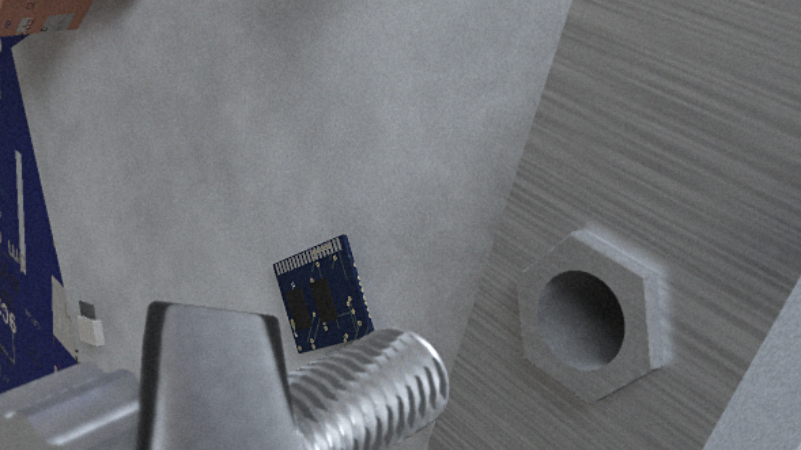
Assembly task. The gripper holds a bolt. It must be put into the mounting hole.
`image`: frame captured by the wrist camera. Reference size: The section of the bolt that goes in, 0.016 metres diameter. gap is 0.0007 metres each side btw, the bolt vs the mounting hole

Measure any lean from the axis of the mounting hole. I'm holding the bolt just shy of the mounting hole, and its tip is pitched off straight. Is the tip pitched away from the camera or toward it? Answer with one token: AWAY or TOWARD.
AWAY

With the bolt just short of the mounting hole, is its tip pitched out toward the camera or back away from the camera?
Back away from the camera

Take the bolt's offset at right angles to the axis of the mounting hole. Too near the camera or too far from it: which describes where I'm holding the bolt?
Too near the camera.

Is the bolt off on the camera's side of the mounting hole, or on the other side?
the camera's side

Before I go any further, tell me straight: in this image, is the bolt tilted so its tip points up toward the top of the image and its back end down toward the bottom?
Yes

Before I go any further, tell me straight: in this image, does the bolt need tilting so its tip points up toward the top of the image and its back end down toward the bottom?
No
